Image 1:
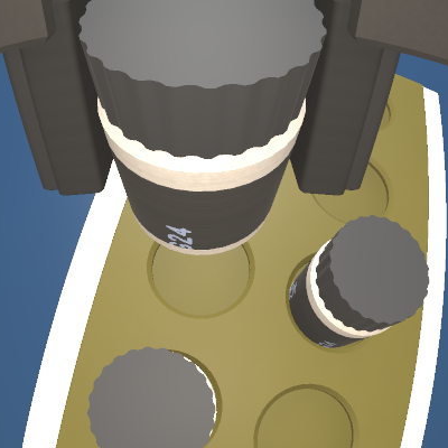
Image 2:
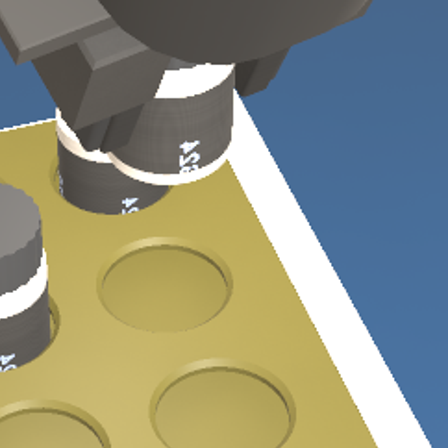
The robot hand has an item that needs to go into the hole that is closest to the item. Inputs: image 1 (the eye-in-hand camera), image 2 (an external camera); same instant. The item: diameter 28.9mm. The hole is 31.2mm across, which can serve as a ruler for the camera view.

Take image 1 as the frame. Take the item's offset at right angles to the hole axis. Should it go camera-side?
Yes.
